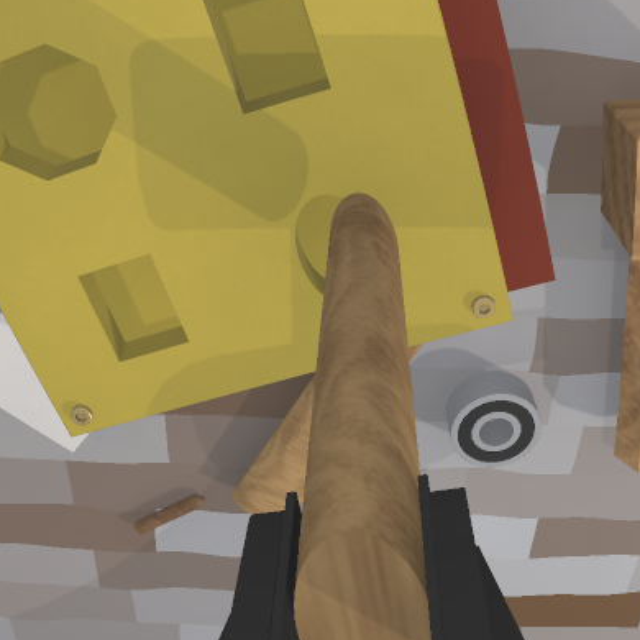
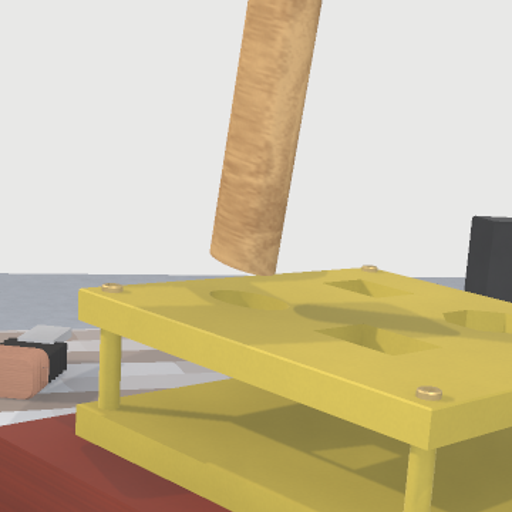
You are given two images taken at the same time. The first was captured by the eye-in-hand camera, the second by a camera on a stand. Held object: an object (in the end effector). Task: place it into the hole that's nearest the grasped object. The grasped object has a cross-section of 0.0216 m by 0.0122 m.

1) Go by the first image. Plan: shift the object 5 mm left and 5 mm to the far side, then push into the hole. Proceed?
No. Tilt the object's back end 3° right and 7° to the far side, pivoting on its tip. Twist it 7° counterclockwise, as seen from its back end. Then make that move, and push it straight in.

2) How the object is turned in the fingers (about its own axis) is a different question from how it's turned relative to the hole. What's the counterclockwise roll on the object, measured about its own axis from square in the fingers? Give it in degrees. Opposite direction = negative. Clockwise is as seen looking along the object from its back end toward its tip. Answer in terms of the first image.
0
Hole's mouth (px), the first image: (336, 250)
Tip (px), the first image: (364, 249)
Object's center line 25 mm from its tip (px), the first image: (364, 303)
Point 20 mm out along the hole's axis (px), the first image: (339, 301)
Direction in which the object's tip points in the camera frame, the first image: [0.00, -0.51, 0.86]
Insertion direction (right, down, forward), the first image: [-0.05, -0.60, 0.80]
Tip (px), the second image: (242, 262)
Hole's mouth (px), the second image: (249, 299)
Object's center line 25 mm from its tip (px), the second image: (259, 158)
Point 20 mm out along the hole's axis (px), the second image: (253, 219)
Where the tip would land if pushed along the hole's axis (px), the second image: (239, 304)
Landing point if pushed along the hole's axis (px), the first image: (361, 225)
